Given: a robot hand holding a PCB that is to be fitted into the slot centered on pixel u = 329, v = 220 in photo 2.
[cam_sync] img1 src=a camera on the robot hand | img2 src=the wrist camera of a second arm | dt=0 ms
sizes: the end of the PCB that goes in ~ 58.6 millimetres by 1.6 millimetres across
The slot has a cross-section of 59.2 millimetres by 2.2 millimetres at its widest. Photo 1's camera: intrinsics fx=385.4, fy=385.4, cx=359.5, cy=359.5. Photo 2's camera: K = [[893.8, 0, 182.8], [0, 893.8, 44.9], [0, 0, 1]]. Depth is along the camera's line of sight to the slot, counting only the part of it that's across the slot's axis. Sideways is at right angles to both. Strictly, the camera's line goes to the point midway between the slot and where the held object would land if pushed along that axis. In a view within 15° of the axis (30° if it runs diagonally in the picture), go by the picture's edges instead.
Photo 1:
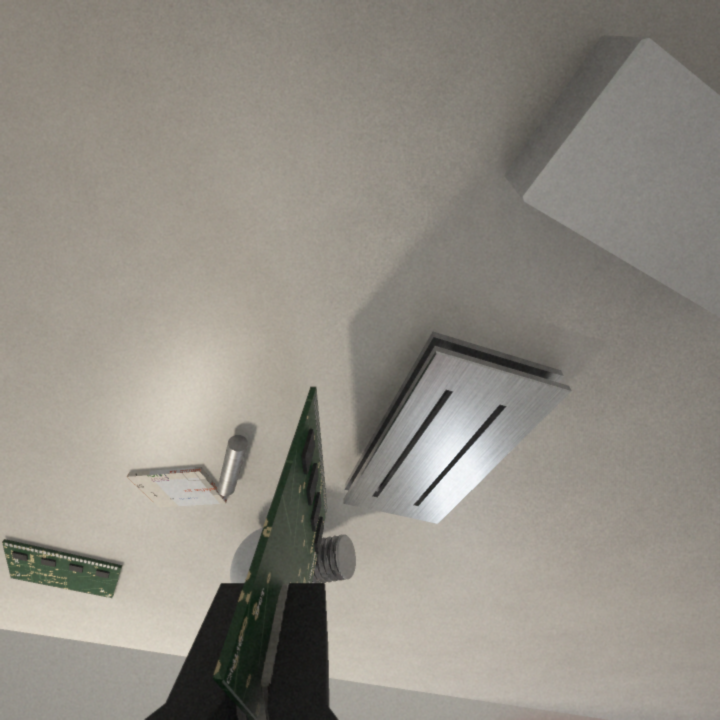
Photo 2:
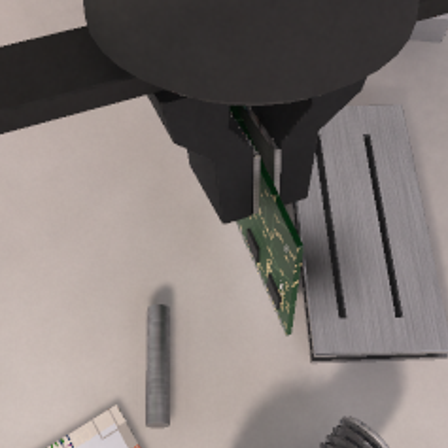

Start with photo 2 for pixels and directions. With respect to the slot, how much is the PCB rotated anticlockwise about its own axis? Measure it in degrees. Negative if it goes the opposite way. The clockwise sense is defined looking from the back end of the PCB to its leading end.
+18
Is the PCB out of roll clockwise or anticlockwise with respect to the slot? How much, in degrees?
18° anticlockwise
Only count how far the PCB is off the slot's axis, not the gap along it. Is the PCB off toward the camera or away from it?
toward
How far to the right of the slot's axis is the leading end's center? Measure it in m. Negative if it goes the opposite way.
-0.021
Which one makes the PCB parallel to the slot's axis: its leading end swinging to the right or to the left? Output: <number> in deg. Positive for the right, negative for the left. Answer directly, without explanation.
-5
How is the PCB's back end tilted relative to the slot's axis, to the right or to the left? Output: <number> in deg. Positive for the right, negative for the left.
-5
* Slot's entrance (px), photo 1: (406, 451)
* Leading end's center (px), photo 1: (320, 455)
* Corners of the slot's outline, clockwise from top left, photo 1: (445, 390), (452, 392), (377, 497), (372, 495)
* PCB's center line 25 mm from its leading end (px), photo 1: (300, 534)
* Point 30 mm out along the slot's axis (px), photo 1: (411, 549)
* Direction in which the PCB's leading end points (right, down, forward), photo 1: [0.13, -0.62, 0.77]
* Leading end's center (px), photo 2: (247, 241)
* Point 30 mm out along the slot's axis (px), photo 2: (347, 175)
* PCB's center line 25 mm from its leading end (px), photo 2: (247, 204)
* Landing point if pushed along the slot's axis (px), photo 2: (245, 246)
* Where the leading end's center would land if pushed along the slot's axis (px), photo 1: (321, 446)
